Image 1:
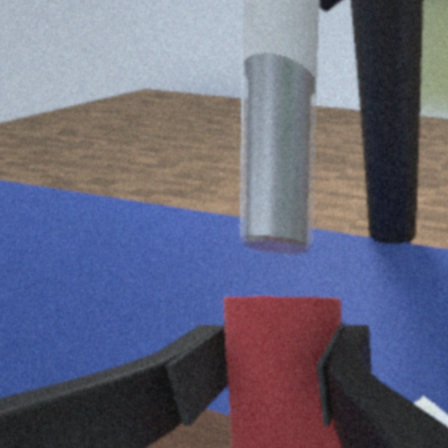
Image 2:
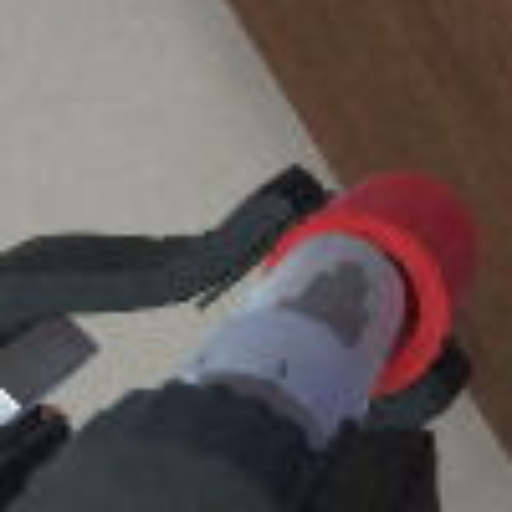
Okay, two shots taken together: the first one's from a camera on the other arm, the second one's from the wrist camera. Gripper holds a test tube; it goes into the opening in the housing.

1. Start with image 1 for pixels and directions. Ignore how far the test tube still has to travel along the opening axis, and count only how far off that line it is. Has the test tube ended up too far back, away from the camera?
Yes
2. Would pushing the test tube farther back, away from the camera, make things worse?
Yes
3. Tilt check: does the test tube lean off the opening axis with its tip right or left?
Left
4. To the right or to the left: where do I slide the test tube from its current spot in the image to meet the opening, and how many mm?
To the right, 1.4 mm
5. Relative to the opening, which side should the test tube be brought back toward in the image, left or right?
Right
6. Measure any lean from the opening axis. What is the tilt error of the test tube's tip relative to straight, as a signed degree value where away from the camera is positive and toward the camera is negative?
-2°
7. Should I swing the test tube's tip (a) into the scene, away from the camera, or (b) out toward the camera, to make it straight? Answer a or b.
a
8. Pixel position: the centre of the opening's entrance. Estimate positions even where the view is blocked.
[284, 298]
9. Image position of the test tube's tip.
[276, 247]
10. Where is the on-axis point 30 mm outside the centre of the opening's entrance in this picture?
[279, 167]
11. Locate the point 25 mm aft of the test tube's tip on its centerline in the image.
[279, 143]
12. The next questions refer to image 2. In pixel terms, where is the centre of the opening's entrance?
[353, 308]
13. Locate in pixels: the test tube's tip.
[340, 297]
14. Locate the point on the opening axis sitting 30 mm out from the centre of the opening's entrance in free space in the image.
[299, 370]
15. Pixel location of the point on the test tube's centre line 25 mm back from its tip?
[305, 350]
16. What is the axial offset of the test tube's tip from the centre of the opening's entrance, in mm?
12.5 mm
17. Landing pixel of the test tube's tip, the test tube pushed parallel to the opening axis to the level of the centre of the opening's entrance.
[359, 276]
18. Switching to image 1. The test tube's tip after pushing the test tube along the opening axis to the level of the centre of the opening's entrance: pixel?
[278, 298]
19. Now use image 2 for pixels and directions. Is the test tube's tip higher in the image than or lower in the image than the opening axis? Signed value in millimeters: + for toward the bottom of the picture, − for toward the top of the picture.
-4.5
